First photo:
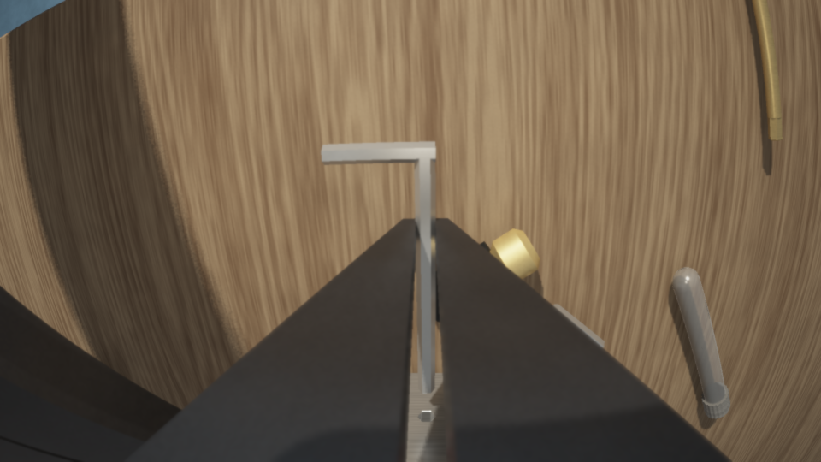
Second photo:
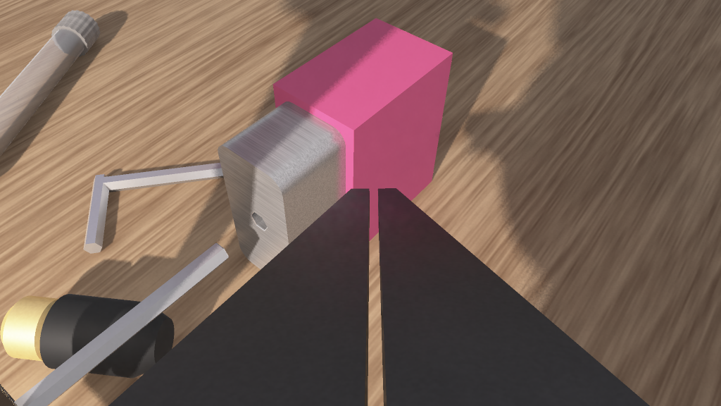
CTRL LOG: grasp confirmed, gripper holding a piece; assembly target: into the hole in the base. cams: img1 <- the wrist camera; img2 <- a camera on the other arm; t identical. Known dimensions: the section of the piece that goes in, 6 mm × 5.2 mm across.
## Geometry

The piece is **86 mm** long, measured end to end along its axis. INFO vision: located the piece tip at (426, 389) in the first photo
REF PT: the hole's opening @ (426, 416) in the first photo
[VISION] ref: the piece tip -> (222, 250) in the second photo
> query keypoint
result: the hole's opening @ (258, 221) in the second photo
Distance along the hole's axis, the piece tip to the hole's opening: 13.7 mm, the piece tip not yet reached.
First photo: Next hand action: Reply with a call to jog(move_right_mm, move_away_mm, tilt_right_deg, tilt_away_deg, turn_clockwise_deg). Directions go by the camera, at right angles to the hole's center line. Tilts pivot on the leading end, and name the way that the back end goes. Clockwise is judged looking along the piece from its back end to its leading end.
jog(-0.1, 0.0, 0, 0, 0)
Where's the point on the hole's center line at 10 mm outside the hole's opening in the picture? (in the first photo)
(426, 396)
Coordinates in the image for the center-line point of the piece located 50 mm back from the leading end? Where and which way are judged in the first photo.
(425, 262)
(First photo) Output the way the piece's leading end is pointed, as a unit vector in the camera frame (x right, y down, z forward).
[0.02, 0.95, 0.31]
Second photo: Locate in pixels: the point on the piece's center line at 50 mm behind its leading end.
(54, 385)
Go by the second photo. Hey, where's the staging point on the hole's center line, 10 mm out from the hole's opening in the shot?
(232, 242)
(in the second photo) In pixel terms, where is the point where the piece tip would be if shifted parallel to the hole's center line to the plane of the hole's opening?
(258, 221)
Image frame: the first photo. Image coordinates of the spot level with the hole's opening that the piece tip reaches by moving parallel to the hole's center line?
(426, 416)
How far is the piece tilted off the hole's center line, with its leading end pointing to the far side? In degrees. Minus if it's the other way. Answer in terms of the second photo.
0
